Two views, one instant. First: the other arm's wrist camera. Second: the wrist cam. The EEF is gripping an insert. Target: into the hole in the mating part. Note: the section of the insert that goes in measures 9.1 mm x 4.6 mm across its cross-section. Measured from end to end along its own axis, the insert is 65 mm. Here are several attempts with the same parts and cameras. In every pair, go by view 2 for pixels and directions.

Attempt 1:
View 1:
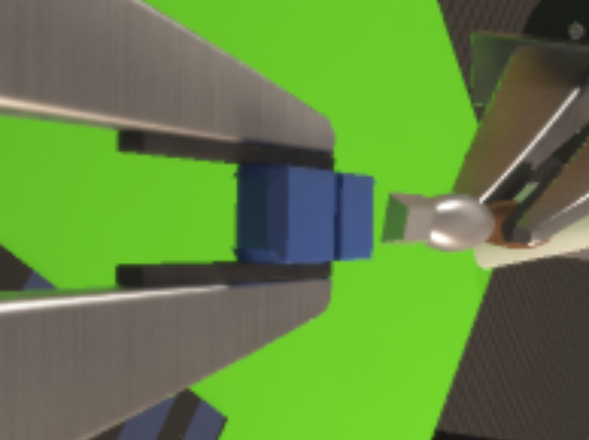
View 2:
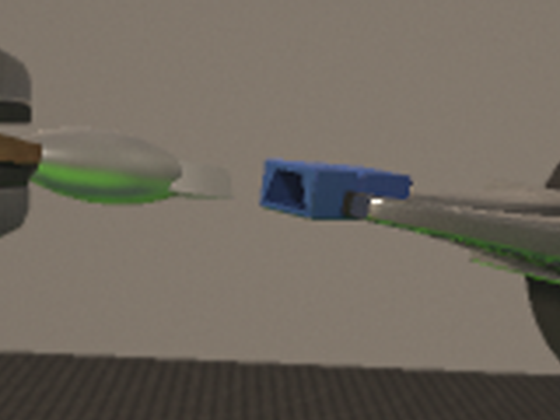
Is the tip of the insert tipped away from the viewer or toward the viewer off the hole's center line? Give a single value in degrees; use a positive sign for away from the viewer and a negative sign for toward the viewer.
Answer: 0
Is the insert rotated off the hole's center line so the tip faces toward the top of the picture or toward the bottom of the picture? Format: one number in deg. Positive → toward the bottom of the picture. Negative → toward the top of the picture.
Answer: 4
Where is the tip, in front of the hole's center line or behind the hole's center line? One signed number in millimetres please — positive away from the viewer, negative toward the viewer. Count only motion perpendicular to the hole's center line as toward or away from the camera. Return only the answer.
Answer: 0.4
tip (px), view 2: (216, 184)
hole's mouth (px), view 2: (286, 188)
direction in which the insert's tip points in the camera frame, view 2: [0.69, 0.11, 0.72]

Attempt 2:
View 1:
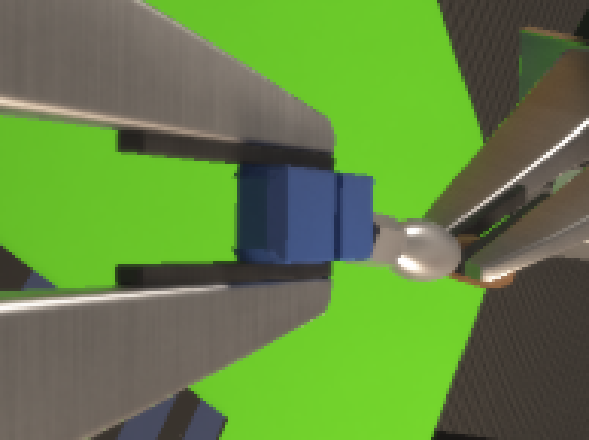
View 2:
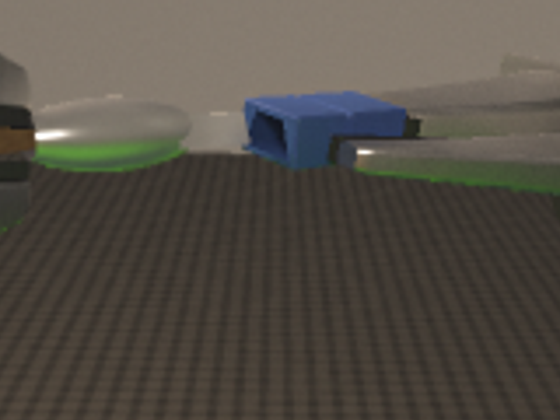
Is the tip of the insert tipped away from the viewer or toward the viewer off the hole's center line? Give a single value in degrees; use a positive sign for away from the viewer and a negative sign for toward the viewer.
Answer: -6
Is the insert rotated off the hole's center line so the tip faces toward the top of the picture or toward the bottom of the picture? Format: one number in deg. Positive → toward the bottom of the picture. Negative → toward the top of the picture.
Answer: 2
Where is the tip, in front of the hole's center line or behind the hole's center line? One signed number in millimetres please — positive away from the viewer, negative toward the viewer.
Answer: 3.3
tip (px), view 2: (234, 127)
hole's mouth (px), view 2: (267, 133)
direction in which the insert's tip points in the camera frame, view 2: [0.79, -0.09, 0.60]

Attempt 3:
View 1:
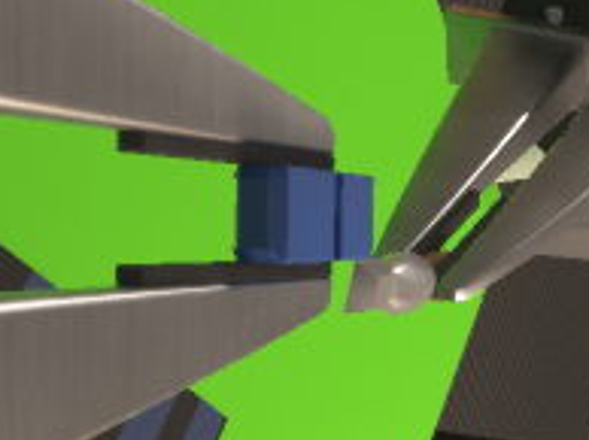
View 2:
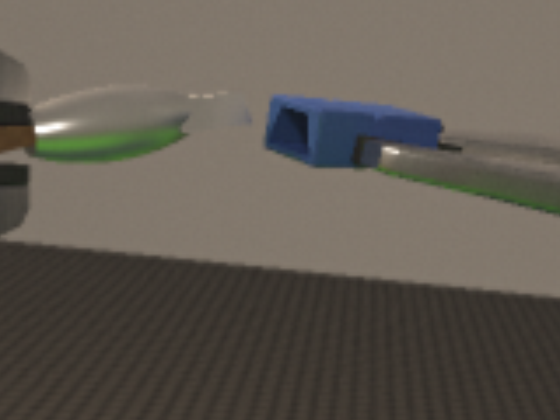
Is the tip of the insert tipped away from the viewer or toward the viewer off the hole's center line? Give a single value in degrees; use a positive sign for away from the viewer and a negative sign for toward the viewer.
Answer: -2
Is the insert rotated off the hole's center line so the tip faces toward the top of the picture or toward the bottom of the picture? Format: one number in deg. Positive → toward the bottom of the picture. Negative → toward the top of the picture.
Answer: -11
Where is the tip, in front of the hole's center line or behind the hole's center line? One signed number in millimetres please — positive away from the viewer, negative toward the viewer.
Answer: 11.4
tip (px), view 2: (235, 108)
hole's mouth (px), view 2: (290, 129)
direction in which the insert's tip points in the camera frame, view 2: [0.80, -0.17, 0.58]

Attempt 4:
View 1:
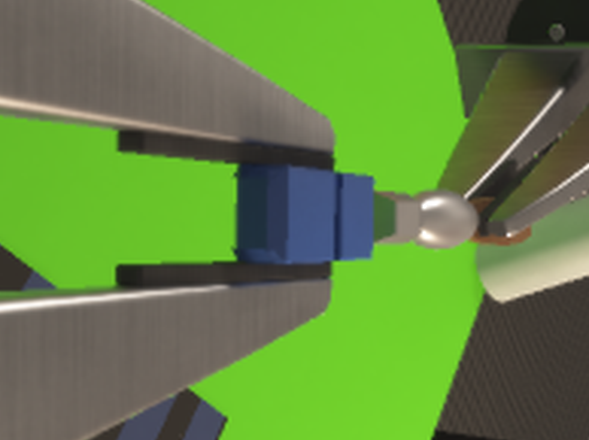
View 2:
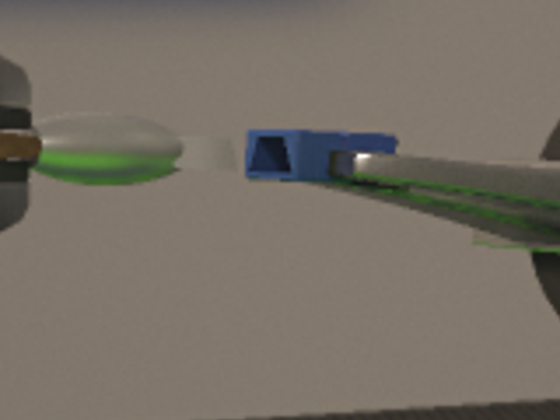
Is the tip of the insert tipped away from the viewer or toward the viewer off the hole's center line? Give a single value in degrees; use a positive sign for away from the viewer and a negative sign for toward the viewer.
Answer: 0
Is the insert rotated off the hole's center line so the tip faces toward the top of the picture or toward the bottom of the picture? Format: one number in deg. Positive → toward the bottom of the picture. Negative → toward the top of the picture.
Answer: 1
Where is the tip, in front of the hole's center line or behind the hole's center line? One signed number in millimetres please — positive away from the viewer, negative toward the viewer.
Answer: -0.1
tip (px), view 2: (219, 153)
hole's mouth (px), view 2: (270, 155)
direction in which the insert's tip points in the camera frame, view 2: [0.70, 0.00, 0.71]
